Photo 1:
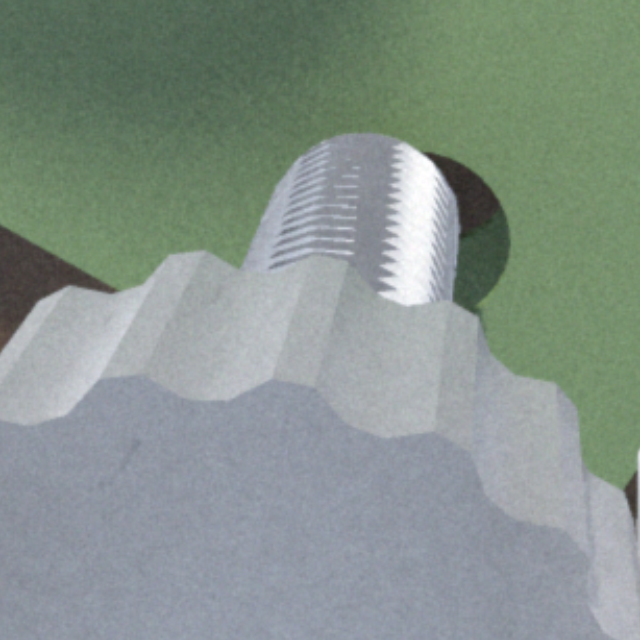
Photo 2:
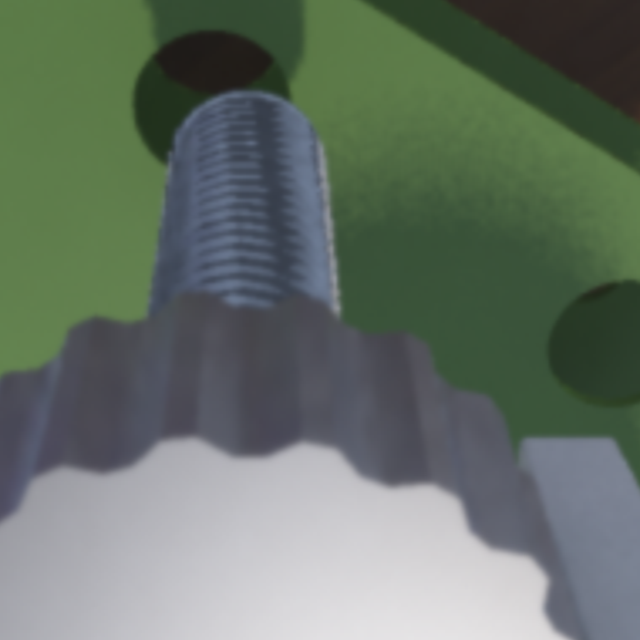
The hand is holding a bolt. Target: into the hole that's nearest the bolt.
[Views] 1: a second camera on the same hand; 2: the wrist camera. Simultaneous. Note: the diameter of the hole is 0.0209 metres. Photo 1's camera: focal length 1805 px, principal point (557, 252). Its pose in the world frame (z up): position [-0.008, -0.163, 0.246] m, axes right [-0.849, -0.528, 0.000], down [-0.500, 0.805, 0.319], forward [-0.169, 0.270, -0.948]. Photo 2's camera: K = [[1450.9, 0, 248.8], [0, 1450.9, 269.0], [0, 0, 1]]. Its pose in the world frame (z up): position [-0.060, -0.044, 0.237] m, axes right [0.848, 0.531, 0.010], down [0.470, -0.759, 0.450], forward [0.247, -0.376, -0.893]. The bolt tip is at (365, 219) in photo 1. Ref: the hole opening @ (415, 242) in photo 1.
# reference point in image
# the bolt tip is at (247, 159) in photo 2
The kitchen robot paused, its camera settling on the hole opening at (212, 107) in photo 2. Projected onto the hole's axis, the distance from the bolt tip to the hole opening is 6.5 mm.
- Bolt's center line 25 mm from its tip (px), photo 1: (344, 300)
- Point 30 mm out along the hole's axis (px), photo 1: (391, 343)
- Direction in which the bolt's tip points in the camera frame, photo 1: [-0.02, -0.32, 0.95]
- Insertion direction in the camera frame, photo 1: [0.00, -0.32, 0.95]
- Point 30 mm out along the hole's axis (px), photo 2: (208, 200)
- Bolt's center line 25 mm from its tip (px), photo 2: (245, 244)
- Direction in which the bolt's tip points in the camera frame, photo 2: [0.01, -0.45, 0.89]
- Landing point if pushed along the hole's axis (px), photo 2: (247, 140)
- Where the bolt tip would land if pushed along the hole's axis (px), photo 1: (371, 201)
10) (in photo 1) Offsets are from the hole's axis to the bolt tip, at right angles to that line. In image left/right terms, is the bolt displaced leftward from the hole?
Yes
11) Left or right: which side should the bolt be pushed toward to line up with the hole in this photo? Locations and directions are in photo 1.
right
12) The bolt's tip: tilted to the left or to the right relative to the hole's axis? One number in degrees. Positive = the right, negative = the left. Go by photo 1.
-1
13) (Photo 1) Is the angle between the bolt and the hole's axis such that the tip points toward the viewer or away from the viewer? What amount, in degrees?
0°
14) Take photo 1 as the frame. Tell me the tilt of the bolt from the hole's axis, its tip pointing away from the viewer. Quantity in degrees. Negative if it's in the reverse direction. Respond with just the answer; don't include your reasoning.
0
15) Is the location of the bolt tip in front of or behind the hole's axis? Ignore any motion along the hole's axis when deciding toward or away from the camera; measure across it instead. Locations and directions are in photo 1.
In front
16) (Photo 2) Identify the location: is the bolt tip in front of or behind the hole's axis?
Behind
